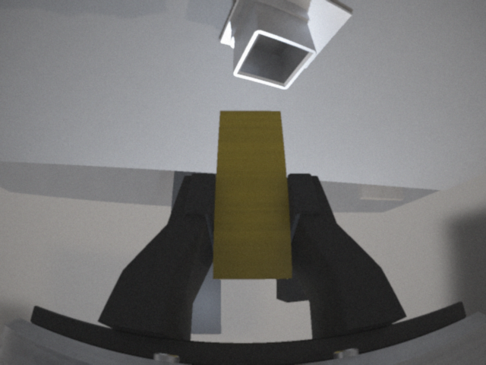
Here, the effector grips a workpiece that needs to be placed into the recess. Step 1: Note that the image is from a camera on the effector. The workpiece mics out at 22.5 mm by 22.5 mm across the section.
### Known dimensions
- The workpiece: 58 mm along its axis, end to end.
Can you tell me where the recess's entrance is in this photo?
(273, 63)
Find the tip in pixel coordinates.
(249, 127)
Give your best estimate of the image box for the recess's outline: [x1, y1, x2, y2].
[239, 35, 309, 85]
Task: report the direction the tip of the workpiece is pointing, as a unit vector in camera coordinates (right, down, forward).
[0.00, -0.92, 0.39]
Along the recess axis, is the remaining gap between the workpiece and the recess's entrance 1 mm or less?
no
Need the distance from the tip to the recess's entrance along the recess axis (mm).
36.8
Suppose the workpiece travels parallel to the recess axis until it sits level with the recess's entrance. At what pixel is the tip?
(248, 65)
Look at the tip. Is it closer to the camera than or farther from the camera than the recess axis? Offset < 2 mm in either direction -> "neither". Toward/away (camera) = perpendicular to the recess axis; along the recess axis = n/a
neither
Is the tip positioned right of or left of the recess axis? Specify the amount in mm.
12.5 mm left
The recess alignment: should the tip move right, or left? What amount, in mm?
12.5 mm right
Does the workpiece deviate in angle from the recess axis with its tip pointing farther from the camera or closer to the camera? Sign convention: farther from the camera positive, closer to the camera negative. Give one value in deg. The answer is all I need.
3
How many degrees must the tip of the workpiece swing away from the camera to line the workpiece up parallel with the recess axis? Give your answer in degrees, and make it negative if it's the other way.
-3
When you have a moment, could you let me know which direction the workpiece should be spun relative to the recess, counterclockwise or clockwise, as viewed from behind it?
Clockwise
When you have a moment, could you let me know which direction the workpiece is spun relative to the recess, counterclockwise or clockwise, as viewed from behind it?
Counterclockwise
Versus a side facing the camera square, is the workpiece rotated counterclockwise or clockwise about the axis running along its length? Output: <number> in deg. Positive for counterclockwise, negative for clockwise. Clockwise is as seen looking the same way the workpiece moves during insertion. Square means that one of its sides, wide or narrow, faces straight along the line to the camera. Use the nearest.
-2
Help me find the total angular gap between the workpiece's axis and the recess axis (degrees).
3
